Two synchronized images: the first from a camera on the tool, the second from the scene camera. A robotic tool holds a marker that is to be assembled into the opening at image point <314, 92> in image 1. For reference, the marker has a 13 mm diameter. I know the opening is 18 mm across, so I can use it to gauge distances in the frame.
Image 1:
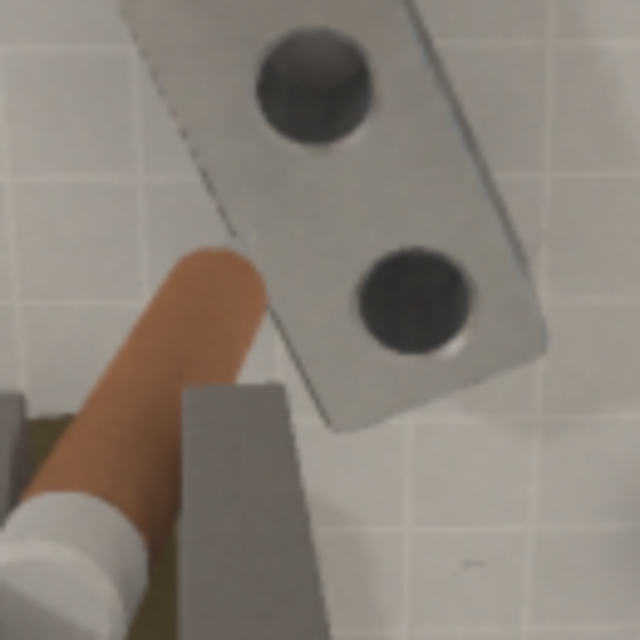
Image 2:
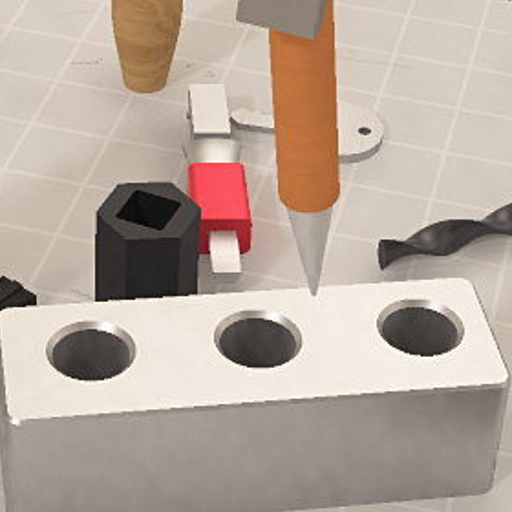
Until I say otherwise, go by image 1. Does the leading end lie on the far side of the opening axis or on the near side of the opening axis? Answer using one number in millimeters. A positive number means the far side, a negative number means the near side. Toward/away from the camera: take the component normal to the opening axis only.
14
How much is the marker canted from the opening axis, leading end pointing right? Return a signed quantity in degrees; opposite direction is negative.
6
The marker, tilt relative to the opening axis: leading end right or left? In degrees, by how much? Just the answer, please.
Right, 6 deg
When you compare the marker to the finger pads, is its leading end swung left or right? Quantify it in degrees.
Right, 10 deg
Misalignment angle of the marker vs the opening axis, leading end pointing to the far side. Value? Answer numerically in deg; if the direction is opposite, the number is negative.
4
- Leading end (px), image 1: [250, 232]
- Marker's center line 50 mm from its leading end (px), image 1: [185, 353]
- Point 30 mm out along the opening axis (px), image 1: [311, 154]
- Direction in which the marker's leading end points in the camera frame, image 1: [0.15, -0.22, 0.96]
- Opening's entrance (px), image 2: [258, 338]
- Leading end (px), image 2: [313, 293]
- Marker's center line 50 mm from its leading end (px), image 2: [305, 117]
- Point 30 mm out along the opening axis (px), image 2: [265, 237]
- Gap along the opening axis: 24 mm
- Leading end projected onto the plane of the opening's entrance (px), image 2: [306, 375]
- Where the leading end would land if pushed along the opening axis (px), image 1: [258, 177]
